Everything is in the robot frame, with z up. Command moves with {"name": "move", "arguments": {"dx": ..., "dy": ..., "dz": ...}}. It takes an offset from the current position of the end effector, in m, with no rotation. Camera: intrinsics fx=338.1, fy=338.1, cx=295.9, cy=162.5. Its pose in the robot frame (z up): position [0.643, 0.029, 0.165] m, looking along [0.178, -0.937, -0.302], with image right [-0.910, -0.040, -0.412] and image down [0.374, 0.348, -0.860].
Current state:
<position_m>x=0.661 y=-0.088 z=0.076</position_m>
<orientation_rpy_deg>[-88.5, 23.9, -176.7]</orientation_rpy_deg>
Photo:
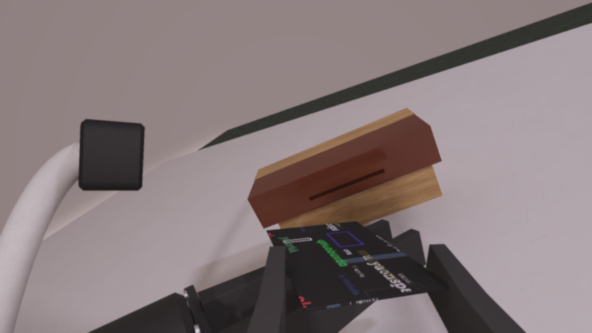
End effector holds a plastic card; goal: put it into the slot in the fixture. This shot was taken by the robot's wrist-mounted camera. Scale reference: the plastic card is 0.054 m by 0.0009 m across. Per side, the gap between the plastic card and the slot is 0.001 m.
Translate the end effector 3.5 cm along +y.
{"name": "move", "arguments": {"dx": 0.000, "dy": 0.035, "dz": 0.000}}
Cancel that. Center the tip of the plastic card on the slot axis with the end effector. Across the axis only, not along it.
{"name": "move", "arguments": {"dx": -0.024, "dy": 0.000, "dz": -0.005}}
